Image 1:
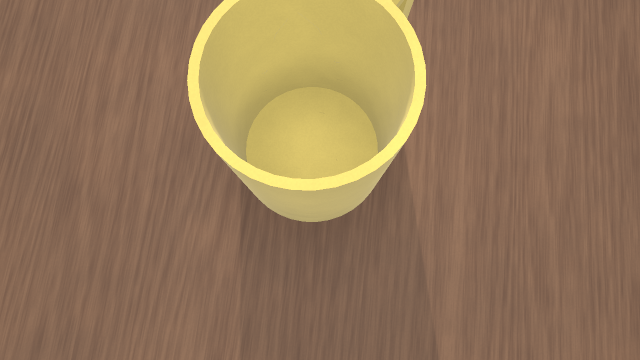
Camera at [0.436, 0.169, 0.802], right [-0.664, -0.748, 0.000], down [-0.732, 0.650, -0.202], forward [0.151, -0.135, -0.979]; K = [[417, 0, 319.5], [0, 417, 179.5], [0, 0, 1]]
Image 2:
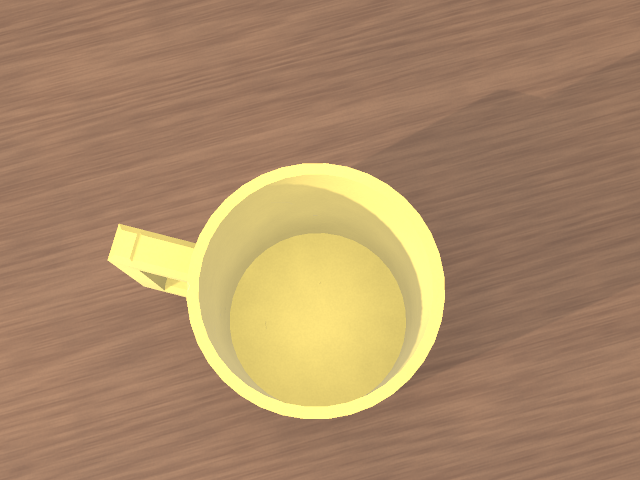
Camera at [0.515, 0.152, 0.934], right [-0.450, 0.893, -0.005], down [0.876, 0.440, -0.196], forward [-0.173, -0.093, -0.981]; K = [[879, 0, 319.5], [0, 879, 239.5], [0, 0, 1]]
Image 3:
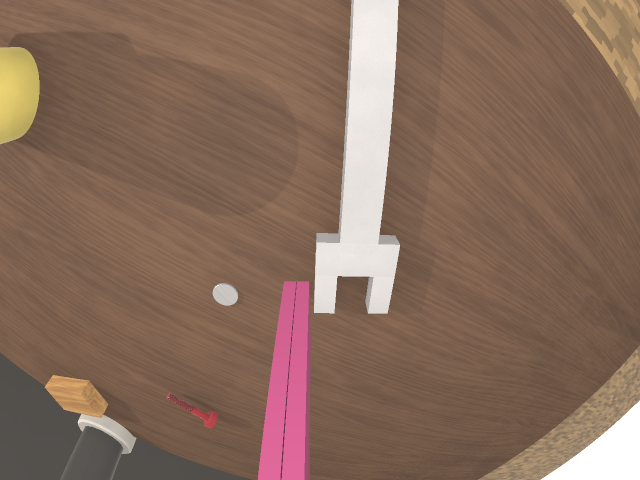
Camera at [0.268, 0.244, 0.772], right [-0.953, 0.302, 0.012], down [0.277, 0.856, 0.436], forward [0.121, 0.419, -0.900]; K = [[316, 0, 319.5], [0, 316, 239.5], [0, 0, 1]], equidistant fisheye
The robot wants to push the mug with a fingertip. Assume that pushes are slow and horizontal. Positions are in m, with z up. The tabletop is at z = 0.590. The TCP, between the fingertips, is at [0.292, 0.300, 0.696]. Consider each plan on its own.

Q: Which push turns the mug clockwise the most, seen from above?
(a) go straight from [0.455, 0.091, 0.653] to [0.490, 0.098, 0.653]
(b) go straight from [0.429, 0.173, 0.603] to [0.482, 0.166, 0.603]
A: (b)

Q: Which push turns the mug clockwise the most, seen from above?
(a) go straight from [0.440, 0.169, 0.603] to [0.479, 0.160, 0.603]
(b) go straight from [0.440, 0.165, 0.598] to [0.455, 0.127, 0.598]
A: (a)

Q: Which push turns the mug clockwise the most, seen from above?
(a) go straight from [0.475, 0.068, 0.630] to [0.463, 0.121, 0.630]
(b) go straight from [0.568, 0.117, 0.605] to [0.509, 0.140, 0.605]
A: (a)
